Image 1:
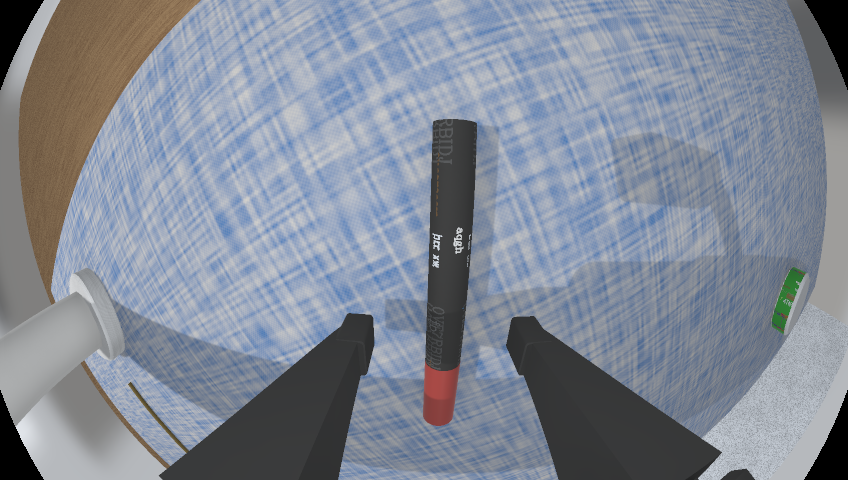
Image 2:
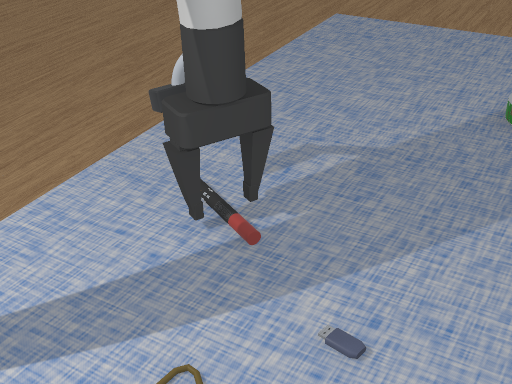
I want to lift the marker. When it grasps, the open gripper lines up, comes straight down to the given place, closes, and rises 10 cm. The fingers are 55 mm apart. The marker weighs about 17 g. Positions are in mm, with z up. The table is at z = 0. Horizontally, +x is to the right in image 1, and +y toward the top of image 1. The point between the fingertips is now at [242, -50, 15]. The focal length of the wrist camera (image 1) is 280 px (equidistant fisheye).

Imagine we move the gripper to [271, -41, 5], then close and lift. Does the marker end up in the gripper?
No

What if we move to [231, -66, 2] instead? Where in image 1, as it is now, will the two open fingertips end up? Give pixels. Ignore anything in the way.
[358, 344] and [474, 348]

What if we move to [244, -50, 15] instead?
[377, 330] and [511, 332]
